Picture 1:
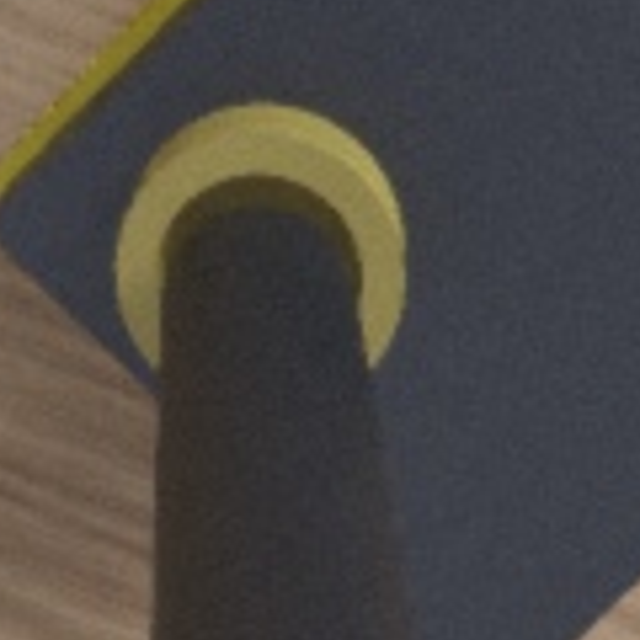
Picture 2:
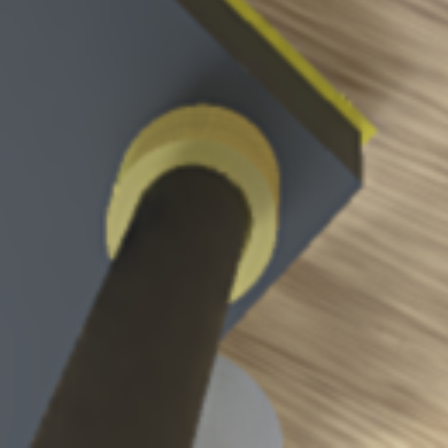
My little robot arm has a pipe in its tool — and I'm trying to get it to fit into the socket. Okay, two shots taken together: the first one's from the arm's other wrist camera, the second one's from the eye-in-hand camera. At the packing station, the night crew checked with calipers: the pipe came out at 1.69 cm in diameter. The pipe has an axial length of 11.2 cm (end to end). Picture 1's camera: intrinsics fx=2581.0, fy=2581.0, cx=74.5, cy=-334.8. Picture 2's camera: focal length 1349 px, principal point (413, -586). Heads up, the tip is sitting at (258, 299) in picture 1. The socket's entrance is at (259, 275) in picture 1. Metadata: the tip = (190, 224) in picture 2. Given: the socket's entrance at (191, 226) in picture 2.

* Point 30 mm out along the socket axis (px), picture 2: (168, 355)
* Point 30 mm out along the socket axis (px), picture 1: (244, 390)
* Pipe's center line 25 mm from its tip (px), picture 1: (266, 418)
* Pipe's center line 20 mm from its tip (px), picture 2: (165, 296)
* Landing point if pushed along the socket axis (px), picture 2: (192, 216)
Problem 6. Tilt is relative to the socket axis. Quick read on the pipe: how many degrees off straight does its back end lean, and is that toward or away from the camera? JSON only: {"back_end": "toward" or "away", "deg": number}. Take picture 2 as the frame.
{"back_end": "toward", "deg": 3}
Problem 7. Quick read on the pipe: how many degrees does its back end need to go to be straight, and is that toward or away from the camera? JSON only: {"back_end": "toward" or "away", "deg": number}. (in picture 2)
{"back_end": "away", "deg": 3}
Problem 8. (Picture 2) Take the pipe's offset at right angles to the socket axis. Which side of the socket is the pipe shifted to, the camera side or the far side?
The camera side, 1 mm.
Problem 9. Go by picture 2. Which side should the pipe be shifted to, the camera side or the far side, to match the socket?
The far side, 1 mm.
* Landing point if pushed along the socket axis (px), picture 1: (259, 291)
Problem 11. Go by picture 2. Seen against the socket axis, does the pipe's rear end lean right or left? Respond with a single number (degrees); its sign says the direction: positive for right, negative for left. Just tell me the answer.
-4
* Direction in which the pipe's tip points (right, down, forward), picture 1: [0.04, -0.12, 0.99]
